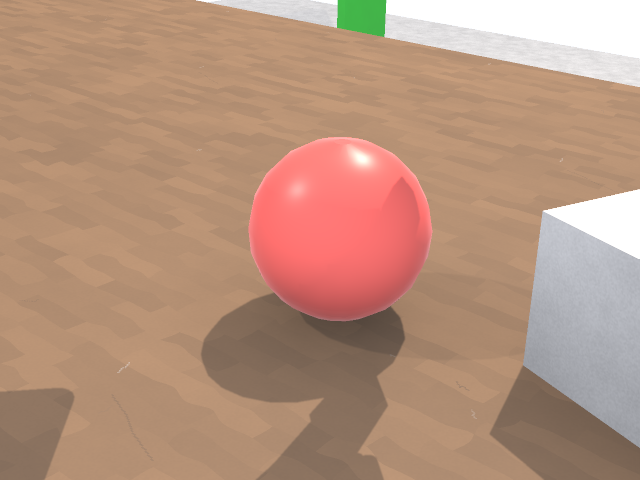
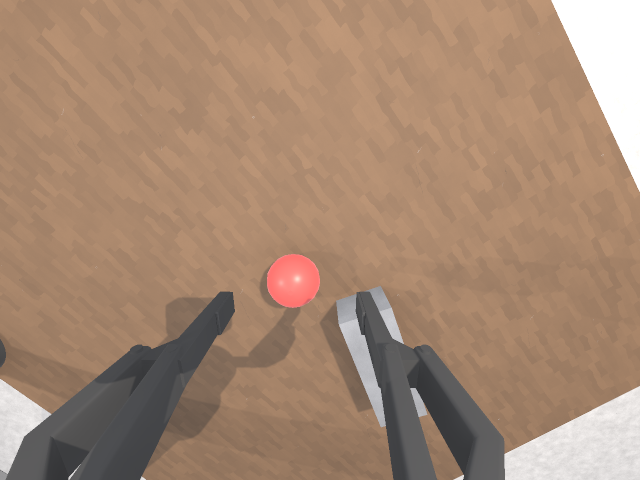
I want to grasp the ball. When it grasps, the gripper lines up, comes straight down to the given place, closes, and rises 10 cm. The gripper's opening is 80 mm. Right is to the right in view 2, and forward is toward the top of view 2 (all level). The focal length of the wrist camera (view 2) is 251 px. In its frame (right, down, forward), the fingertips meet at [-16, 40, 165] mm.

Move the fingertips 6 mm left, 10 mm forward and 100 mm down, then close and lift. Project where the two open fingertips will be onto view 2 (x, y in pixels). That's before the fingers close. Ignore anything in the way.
[259, 242] and [337, 242]

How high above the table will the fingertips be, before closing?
30 mm

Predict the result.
The fingers miss it, and close on air.

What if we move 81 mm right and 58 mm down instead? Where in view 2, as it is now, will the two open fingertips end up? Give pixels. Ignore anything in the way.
[348, 268] and [440, 267]

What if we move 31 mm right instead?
[281, 301] and [403, 301]

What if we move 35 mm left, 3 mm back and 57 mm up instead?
[113, 372] and [293, 372]

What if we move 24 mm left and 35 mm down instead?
[219, 278] and [320, 278]

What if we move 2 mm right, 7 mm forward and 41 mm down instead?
[252, 268] and [351, 268]

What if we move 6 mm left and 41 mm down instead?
[243, 275] and [341, 275]

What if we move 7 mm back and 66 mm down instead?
[258, 271] and [346, 271]

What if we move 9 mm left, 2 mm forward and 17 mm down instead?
[228, 286] and [340, 286]
